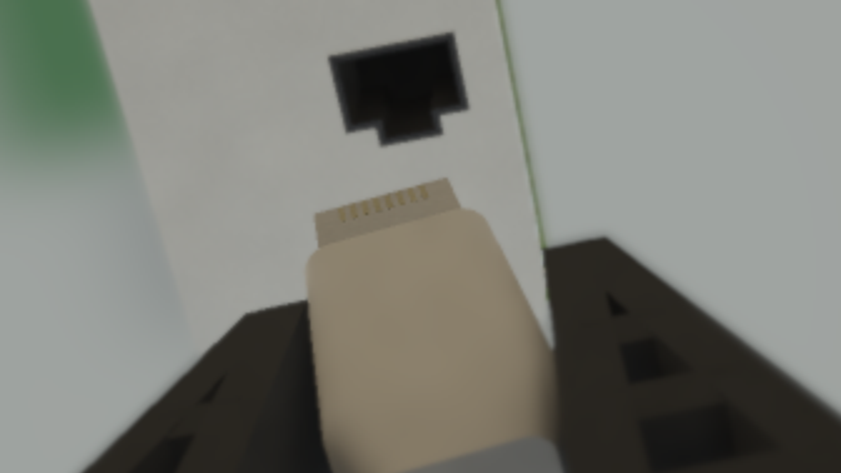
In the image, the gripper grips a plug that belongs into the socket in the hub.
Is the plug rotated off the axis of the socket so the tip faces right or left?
Left

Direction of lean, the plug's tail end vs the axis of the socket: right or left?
Right

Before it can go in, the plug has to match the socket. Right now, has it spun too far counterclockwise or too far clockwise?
counterclockwise

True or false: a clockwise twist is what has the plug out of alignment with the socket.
False

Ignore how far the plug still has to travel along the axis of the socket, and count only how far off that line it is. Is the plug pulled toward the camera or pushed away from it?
pushed

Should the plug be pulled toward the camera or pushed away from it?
pulled

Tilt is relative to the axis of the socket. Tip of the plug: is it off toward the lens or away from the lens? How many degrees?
Away from the lens, 3°

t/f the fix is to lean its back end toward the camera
false

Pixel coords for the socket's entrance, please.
(399, 83)

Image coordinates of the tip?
(390, 230)

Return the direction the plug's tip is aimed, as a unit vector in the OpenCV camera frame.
[-0.15, -0.36, 0.92]

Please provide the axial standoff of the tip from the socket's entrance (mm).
34 mm

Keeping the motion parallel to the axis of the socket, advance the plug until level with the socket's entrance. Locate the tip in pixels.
(406, 117)

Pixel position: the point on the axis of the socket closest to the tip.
(380, 187)
